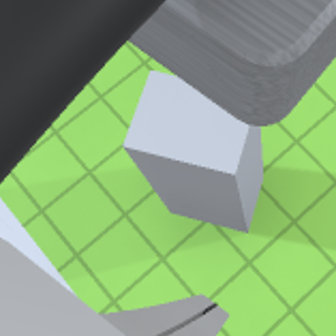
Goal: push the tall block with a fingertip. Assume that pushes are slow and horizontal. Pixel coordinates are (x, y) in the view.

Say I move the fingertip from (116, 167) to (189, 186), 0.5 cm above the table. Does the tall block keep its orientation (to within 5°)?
Yes.
